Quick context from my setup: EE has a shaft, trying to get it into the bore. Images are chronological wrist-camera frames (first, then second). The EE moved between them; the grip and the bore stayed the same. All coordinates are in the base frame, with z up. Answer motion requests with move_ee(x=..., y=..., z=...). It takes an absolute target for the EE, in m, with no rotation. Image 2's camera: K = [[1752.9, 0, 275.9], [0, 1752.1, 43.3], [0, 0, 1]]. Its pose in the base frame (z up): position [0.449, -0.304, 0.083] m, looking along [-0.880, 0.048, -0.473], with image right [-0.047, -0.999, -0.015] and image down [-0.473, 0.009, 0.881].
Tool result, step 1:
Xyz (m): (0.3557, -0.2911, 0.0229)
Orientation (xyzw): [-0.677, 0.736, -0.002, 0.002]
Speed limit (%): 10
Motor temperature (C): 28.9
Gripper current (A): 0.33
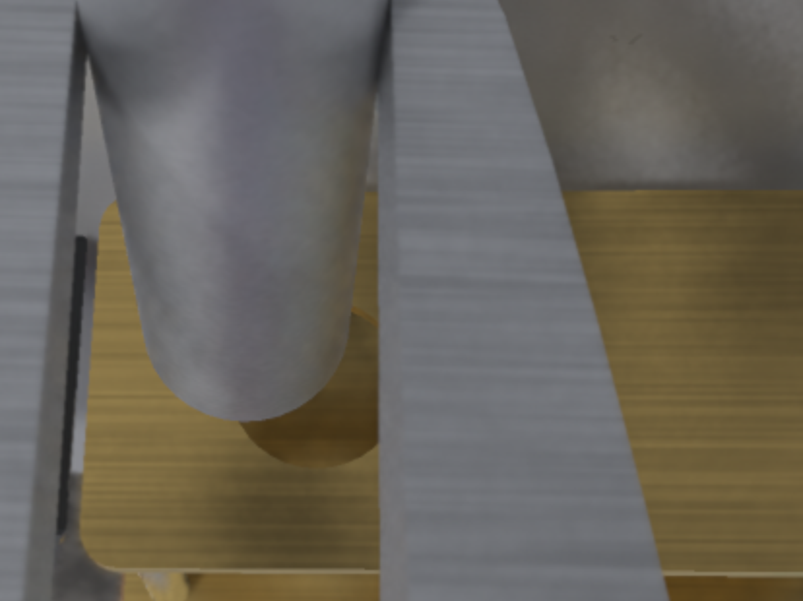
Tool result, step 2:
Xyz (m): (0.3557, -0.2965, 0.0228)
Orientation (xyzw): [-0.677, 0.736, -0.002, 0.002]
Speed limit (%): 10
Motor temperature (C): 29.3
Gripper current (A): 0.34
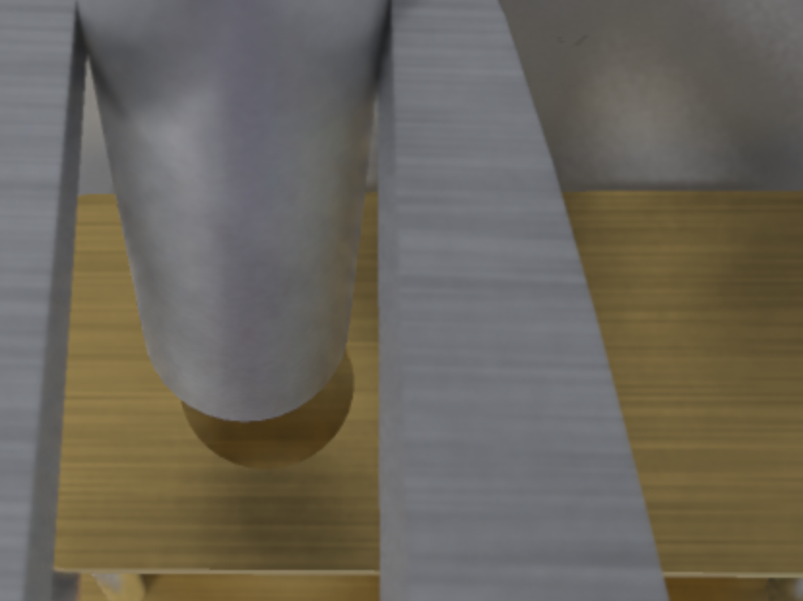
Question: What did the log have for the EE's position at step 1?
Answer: (0.3557, -0.2911, 0.0229)

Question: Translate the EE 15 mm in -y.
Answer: move_ee(x=0.3557, y=-0.3115, z=0.0228)

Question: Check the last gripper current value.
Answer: 0.34 A
